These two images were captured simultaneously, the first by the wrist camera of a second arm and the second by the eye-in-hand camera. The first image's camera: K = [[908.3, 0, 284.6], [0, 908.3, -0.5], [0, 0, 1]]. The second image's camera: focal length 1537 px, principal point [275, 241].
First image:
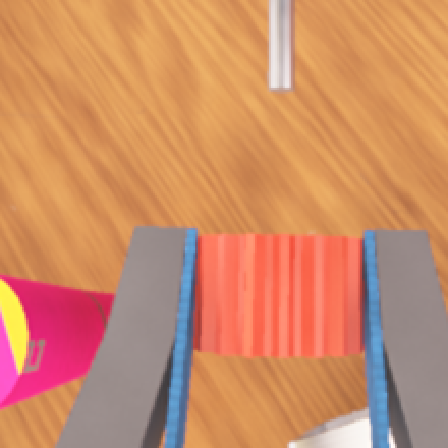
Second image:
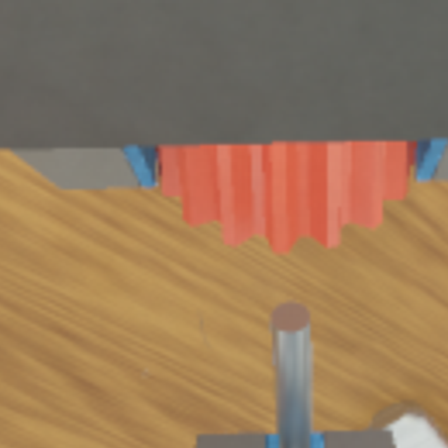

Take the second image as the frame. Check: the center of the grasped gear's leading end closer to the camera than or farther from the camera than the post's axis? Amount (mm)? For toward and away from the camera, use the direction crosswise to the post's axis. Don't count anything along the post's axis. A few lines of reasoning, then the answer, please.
The second image: leading end at [285, 158], post at [290, 317]
The first image: leading end at [280, 238], post at [281, 89]
Let g be the gap along the axis, d the offset away from the second image's camera, and s the offset to the right in the second image
s ≈ 0.1 mm
In the second image it looks 18.2 mm out along the axis: 0.64 g + 0.77 d = 18.2
In the first image it looks 26.6 mm out along the axis: 0.98 g + 0.2 d = 26.6
Solving: g = 26.9 mm, d = 1.3 mm
Answer: farther, 1.3 mm
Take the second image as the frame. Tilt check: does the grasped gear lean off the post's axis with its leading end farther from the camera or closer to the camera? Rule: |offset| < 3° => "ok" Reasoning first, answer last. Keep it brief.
If it were straight, the grasped gear would be seen about 45° from end-on
It's seen about 46° from end-on
Its back end leans 46 - 45 = 1° farther from the camera, so its leading end points closer to the camera
Answer: ok
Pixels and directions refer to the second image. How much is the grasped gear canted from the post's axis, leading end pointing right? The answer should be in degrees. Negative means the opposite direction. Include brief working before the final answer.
Leading end at [285, 158]
10 mm back along its center line: [284, 92]
If it were straight, that would be at [283, 93]
The difference has a component of 0.8 px right
At about 9.09 px/mm, that's 0.8 / 9.09 = 0.1 mm
Its back end leans asin(0.1 / 10) = 1° that way, so its leading end points left
Answer: -1
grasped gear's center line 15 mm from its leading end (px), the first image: [279, 326]
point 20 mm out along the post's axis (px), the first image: [281, 198]
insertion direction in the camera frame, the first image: [0.00, -0.96, 0.30]
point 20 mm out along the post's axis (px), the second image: [286, 208]
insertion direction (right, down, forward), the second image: [0.03, 0.67, 0.74]
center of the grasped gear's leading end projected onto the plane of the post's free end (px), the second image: [290, 307]
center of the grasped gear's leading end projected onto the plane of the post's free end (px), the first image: [281, 91]
